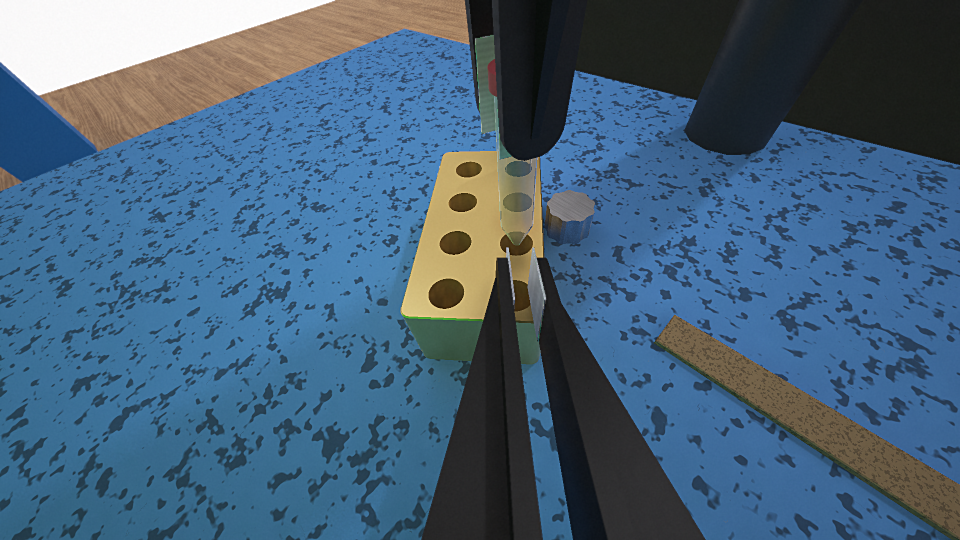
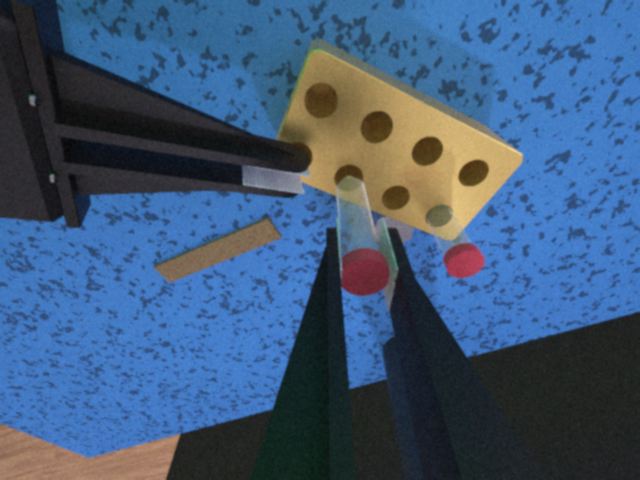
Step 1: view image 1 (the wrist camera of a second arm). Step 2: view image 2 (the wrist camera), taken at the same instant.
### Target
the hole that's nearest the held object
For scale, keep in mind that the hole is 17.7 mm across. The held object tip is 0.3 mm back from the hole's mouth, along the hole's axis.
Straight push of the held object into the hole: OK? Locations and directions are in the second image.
Yes. It's lined up and straight, so slide it straight in.
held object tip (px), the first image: [516, 242]
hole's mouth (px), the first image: [516, 243]
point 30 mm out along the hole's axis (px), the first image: [516, 199]
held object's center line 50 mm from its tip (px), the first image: [517, 161]
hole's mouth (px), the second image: [348, 178]
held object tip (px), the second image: [348, 178]
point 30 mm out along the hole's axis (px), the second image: [352, 204]
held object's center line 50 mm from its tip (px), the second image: [356, 225]
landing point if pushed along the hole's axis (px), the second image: [348, 178]
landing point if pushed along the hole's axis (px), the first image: [516, 243]
